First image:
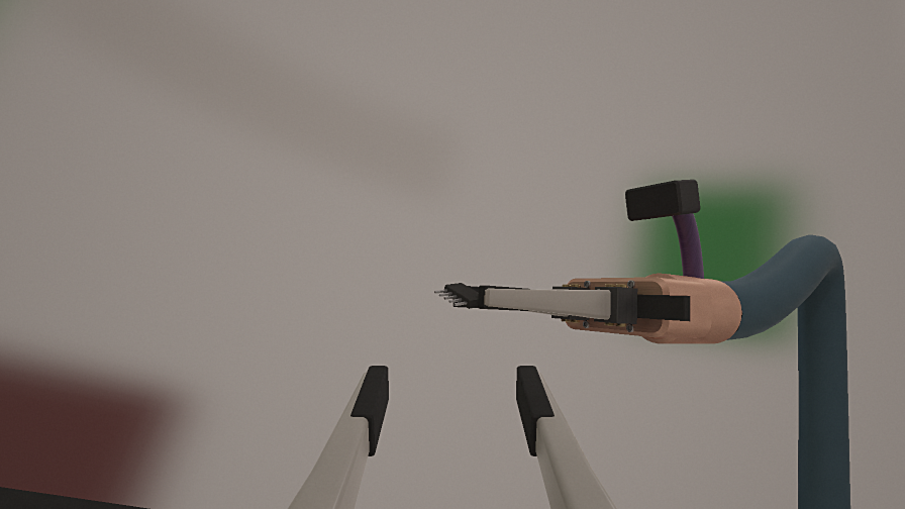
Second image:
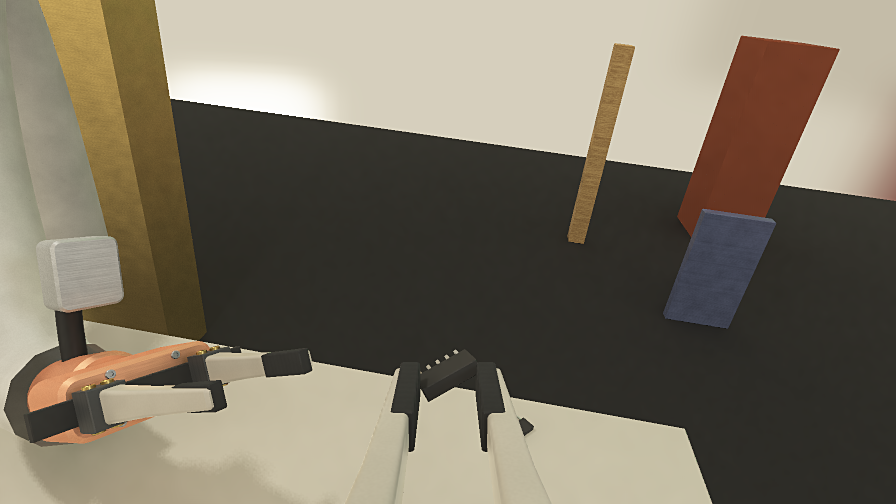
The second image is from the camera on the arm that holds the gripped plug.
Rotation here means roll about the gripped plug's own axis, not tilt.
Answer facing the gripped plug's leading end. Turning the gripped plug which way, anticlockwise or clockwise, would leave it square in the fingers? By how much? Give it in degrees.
Anticlockwise, 26°
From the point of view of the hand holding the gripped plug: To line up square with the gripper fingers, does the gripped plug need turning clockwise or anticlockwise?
Clockwise
